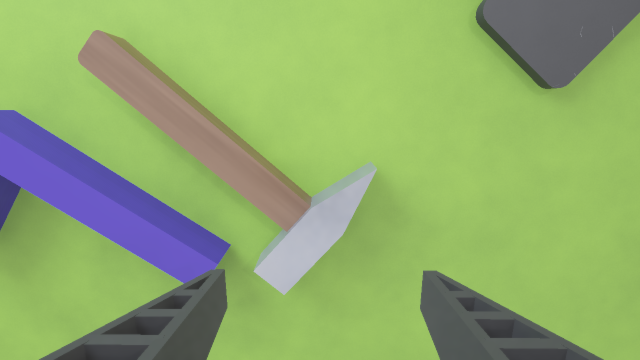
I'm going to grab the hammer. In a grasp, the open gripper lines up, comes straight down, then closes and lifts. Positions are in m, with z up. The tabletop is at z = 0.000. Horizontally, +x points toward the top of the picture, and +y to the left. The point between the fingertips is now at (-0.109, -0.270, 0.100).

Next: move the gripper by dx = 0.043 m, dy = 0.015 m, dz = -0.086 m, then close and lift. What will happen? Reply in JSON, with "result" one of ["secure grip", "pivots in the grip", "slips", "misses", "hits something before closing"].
{"result": "hits something before closing"}

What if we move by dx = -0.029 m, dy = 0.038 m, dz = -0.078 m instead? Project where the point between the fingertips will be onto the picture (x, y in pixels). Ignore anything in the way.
(264, 258)

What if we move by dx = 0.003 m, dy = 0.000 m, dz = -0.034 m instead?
(323, 242)

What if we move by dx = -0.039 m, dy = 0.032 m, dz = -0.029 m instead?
(258, 325)

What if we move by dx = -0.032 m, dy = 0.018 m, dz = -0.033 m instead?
(286, 308)

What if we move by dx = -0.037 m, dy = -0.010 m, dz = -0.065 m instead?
(339, 282)

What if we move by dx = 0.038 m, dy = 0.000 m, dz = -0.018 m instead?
(323, 177)

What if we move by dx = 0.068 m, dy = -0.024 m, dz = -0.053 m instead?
(373, 102)

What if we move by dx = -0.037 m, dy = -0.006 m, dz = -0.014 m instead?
(336, 347)
